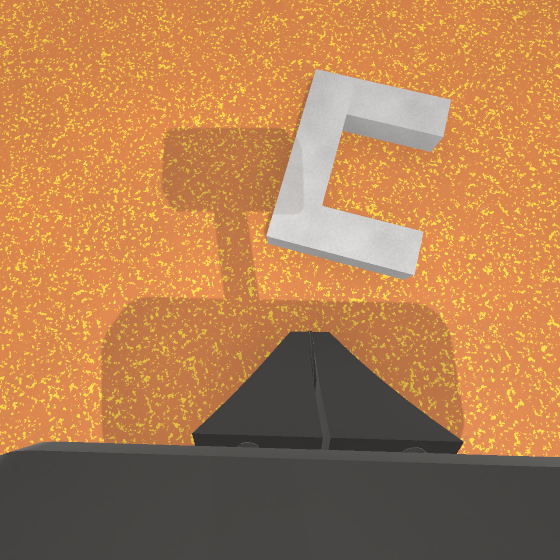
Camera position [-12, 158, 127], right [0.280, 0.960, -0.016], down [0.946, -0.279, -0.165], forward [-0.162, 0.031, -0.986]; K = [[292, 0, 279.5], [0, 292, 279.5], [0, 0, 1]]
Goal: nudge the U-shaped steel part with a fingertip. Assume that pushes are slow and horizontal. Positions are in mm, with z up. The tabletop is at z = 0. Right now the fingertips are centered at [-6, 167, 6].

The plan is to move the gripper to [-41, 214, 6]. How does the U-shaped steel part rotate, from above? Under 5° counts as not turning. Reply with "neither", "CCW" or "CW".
CCW

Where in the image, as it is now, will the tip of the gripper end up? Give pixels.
[391, 225]

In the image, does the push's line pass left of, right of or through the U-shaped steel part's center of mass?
Right of it
